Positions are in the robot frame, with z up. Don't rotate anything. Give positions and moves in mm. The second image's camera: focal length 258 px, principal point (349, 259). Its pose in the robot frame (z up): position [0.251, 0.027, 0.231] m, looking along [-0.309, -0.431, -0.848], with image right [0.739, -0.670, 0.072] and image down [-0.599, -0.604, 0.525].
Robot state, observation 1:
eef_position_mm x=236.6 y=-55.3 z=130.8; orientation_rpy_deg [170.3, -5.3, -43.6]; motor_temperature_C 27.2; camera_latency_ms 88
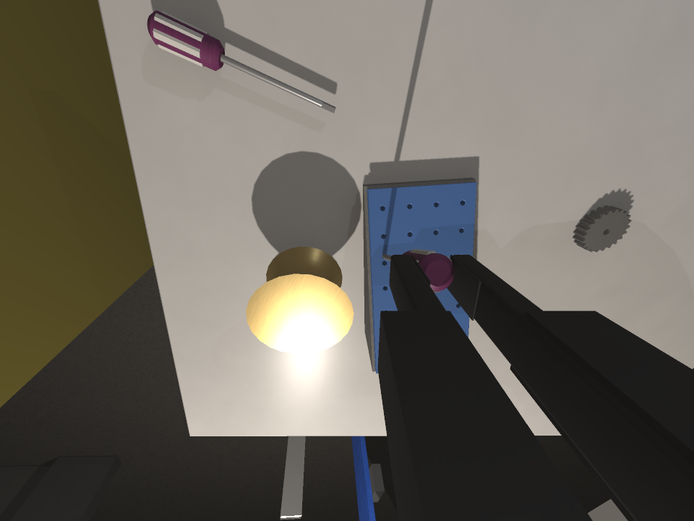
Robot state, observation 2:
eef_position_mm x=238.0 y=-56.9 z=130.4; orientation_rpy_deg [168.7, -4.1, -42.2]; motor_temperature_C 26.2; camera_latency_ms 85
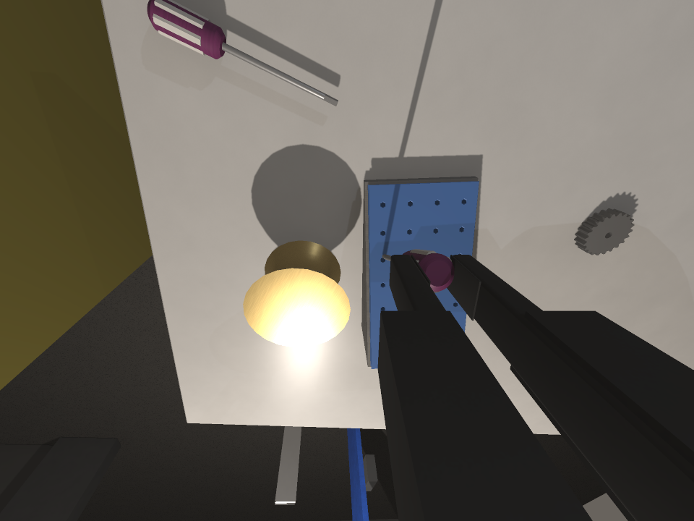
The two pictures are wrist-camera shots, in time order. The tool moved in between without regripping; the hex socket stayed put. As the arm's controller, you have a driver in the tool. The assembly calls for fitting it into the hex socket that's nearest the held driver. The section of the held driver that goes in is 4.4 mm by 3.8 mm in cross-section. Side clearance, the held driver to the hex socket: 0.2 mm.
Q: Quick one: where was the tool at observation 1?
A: x=236.6 y=-55.3 z=130.8
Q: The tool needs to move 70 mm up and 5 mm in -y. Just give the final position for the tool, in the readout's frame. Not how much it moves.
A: x=238.0 y=-61.9 z=200.4
